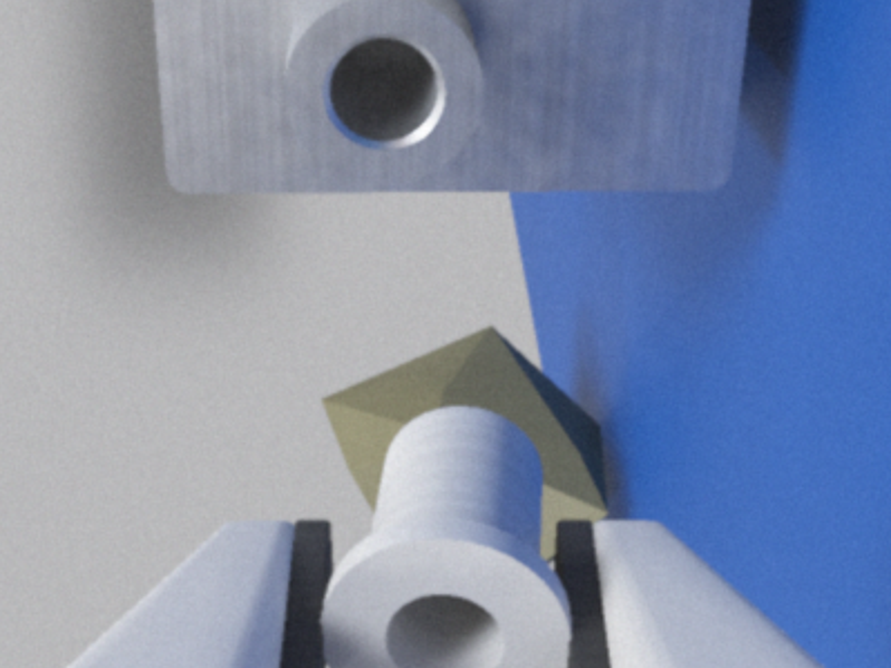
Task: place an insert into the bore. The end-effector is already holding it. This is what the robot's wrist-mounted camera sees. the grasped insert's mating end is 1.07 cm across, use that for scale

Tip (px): (463, 474)
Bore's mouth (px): (384, 92)
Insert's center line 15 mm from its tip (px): (447, 618)
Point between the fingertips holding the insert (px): (443, 542)
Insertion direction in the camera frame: [-0.05, -0.44, 0.90]
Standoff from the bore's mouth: 67.1 mm
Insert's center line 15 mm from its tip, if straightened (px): (480, 620)
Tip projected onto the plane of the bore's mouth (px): (423, 123)
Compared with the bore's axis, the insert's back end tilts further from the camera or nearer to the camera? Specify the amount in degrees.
Nearer, 1°
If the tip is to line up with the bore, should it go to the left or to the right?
Left
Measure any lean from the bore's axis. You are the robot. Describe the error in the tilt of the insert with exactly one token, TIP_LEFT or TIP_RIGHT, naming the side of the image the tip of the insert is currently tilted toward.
TIP_RIGHT
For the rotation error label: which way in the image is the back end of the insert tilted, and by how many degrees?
Left, 7°
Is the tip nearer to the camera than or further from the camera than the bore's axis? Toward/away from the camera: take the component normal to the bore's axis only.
Further
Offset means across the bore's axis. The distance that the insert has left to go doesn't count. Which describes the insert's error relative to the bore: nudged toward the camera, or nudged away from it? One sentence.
It's nudged away from the camera.
